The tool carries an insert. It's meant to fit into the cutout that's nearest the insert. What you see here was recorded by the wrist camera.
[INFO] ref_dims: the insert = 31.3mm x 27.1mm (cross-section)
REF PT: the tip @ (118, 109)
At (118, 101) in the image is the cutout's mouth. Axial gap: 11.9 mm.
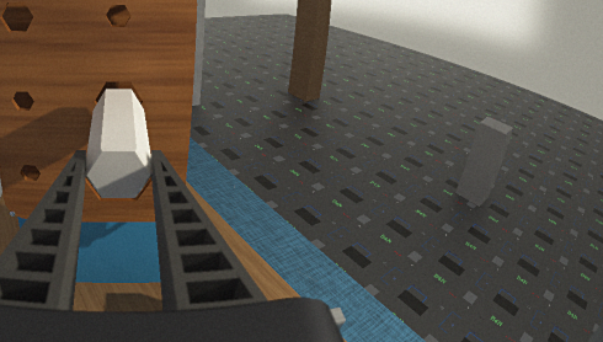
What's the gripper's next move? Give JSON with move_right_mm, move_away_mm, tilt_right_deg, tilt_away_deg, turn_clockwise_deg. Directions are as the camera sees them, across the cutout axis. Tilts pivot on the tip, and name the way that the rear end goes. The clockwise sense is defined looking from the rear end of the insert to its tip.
{"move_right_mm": 0.0, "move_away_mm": -0.1, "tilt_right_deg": 0, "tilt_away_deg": 0, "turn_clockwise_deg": 0}
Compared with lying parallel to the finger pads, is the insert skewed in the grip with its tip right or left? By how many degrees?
0°
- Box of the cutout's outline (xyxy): [95, 81, 141, 120]
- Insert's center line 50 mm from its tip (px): (118, 147)
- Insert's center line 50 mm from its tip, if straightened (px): (118, 147)
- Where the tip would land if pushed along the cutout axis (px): (118, 101)
